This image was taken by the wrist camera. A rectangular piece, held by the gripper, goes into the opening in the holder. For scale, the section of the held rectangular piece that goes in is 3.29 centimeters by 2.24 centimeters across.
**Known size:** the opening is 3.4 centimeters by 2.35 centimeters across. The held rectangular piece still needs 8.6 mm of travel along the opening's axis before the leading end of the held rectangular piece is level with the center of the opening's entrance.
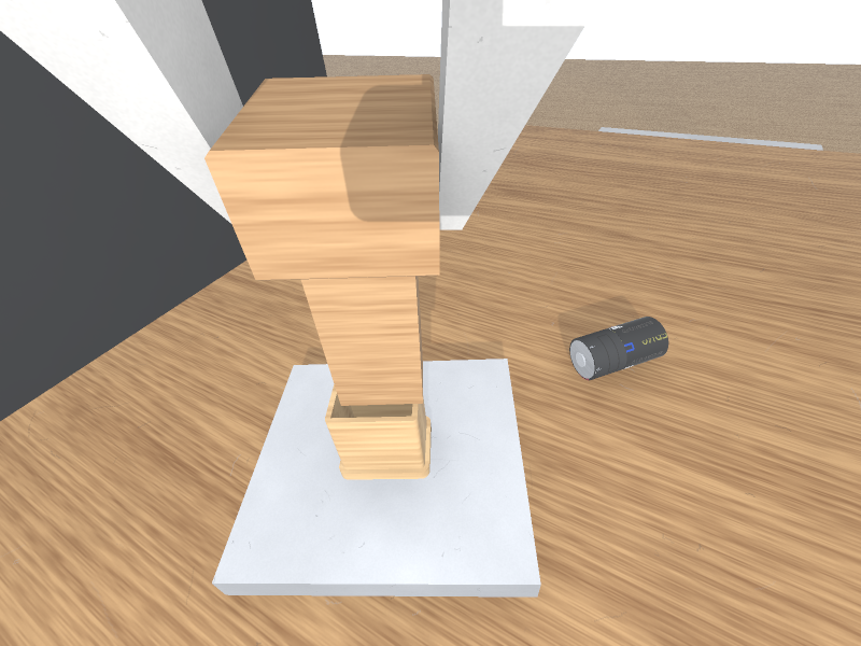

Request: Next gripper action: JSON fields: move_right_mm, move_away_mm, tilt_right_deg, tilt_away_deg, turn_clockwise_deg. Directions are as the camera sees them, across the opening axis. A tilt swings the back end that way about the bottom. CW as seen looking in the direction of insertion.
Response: {"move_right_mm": -5.0, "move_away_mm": 1.8, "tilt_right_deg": -2, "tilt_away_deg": 6, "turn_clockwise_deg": 3}
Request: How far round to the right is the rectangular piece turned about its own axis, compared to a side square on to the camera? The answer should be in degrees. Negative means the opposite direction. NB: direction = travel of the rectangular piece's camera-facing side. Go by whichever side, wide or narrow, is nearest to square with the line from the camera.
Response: -11
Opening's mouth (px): (374, 394)
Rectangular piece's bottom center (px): (383, 381)
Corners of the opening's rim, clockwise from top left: (341, 375), (415, 373), (411, 416), (330, 418)
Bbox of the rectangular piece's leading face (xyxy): [341, 359, 423, 405]
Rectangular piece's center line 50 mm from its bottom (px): (368, 293)
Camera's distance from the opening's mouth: 18.7 cm
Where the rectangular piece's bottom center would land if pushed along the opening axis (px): (386, 394)
